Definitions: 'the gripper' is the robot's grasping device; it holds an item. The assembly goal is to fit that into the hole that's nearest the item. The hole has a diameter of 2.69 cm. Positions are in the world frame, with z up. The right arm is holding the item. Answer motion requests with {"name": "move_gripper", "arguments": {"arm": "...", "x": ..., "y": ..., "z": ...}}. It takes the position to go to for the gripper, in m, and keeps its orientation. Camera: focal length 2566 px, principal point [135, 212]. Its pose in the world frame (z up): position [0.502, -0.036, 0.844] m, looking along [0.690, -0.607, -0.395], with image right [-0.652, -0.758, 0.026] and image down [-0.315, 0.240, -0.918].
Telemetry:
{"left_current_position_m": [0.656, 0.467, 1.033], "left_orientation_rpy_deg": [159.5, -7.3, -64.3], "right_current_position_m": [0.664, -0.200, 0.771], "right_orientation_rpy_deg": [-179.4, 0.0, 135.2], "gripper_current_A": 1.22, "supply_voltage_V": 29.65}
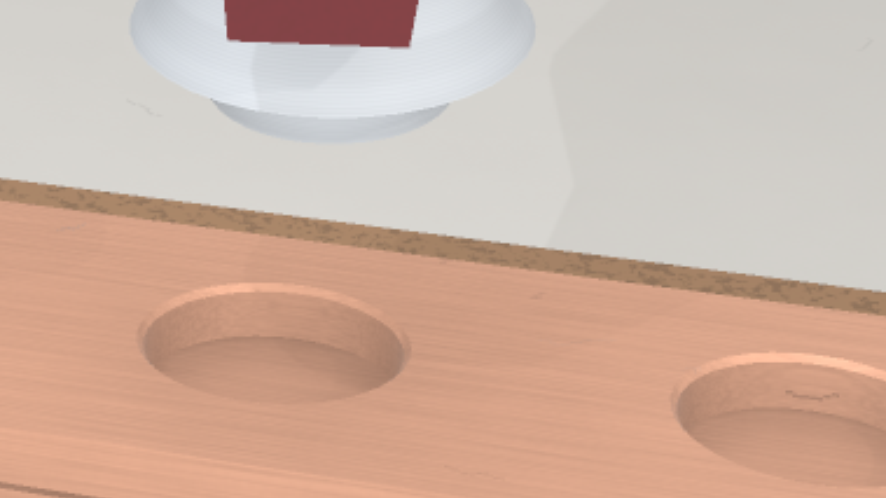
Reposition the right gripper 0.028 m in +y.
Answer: {"name": "move_gripper", "arguments": {"arm": "right", "x": 0.664, "y": -0.172, "z": 0.771}}
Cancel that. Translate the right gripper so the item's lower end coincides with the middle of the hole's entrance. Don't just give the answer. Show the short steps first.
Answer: Now at [0.664, -0.200, 0.771]
Move by [0.007, -0.001, -0.030]
x: 0.664 + 0.007 = 0.671
y: -0.200 - 0.001 = -0.201
z: 0.771 - 0.030 = 0.741
Final answer: {"name": "move_gripper", "arguments": {"arm": "right", "x": 0.671, "y": -0.201, "z": 0.741}}
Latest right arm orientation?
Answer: [-179.4, 0.0, 135.2]
